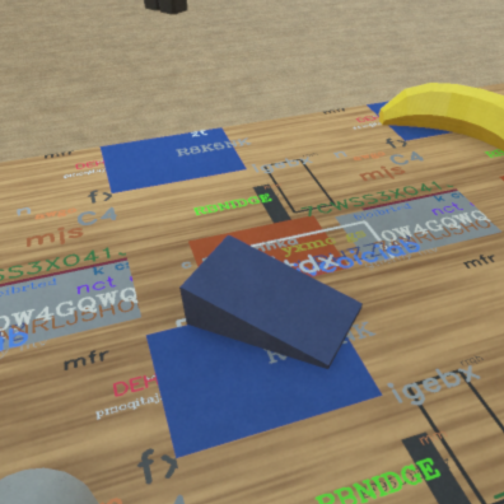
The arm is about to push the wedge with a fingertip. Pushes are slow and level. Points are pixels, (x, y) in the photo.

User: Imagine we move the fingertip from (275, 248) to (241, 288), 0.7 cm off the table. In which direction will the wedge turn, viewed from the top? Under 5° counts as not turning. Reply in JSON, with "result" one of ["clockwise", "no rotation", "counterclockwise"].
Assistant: {"result": "counterclockwise"}
